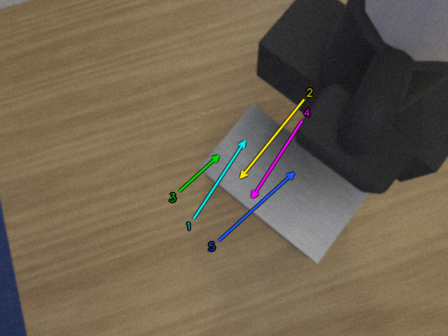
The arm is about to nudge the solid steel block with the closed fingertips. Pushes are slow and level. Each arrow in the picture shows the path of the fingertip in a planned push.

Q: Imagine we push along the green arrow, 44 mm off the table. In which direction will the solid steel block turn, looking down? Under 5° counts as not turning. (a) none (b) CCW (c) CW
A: c
